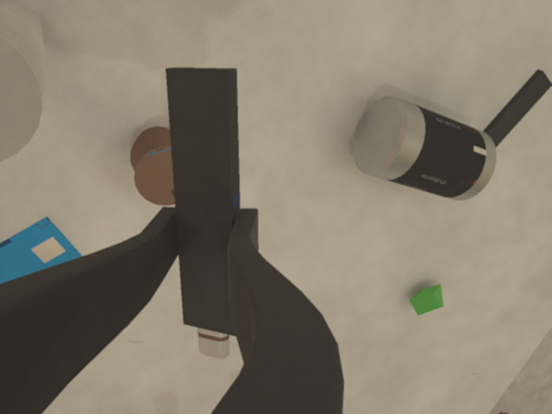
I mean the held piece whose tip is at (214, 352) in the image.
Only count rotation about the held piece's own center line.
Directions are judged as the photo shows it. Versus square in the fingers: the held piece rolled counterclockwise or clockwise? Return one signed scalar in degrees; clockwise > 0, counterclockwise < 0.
18
